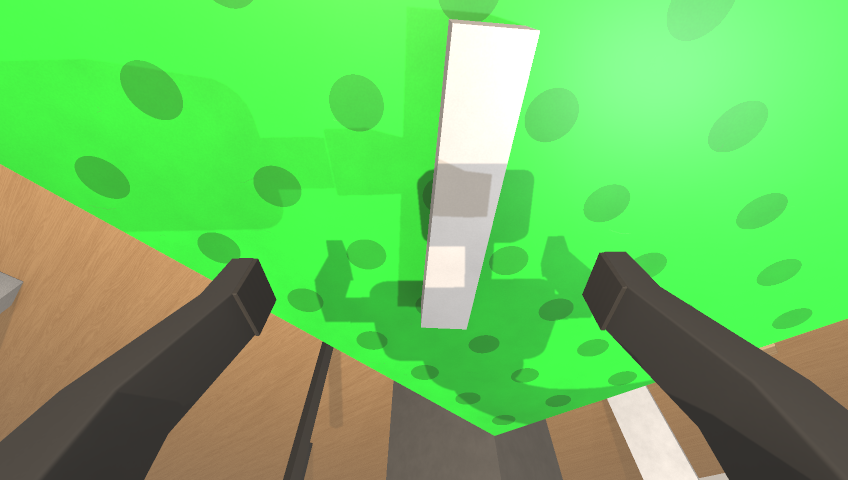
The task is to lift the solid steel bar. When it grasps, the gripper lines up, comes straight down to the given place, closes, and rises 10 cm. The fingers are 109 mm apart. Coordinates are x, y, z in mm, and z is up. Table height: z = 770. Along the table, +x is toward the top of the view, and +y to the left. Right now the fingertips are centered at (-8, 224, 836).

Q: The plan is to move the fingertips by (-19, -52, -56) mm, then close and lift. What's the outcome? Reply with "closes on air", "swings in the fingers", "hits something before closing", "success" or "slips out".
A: success

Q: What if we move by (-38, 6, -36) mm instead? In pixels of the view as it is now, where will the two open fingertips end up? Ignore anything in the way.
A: (306, 283) and (524, 280)

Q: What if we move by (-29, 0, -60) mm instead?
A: (326, 238) and (526, 235)
